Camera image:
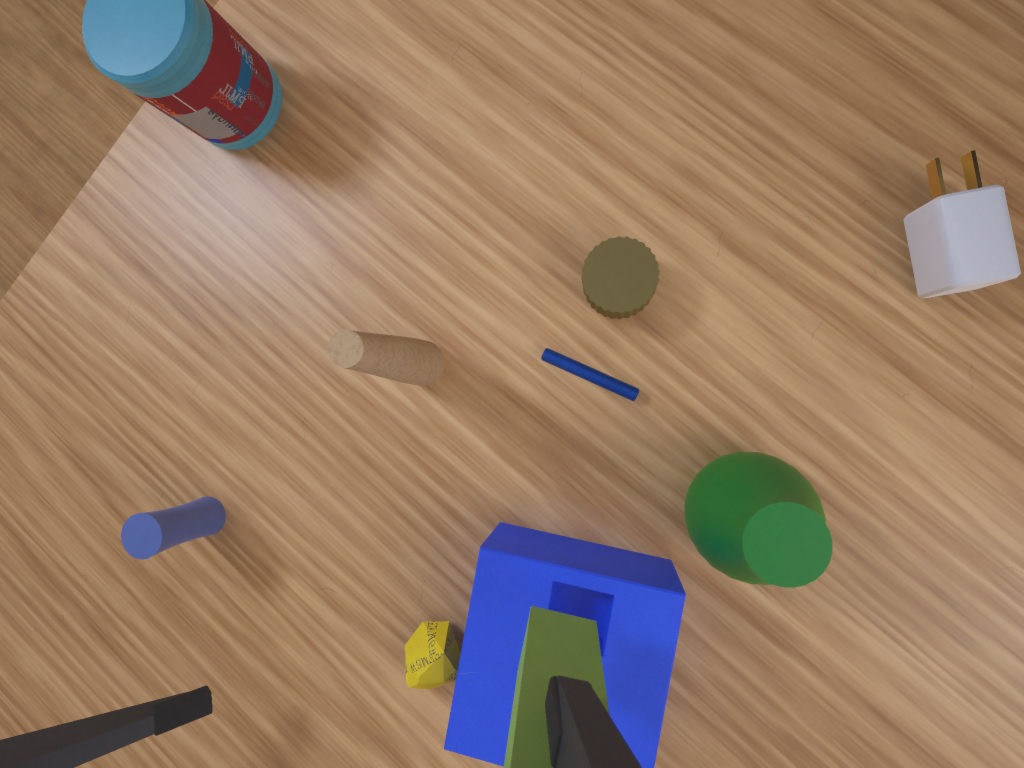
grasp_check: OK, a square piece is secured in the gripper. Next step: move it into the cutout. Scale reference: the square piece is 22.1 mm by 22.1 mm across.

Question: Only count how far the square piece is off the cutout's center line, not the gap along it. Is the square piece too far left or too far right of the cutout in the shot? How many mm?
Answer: Left, 6.0 mm
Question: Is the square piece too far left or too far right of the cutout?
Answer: left
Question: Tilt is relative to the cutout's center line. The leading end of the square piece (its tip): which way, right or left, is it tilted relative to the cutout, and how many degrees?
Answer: Left, 4°
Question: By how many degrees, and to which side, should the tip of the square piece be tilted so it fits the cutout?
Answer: 4° to the right
